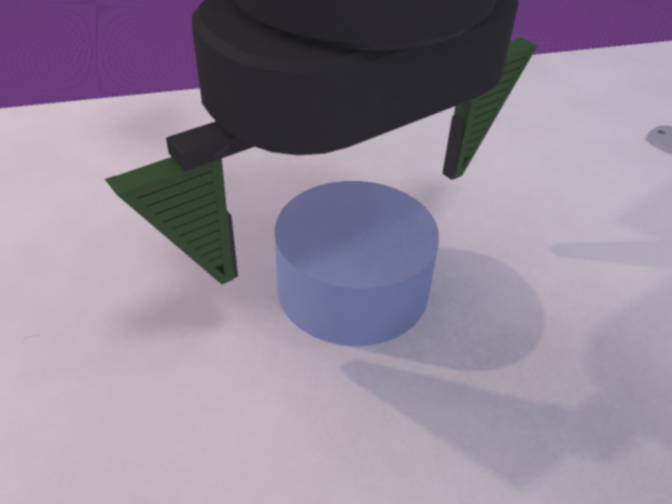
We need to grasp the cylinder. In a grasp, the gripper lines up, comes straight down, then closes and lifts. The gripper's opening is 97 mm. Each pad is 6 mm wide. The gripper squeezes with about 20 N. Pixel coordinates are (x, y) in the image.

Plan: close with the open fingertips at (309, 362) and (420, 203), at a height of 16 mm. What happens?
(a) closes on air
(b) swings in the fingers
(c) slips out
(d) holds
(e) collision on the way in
d
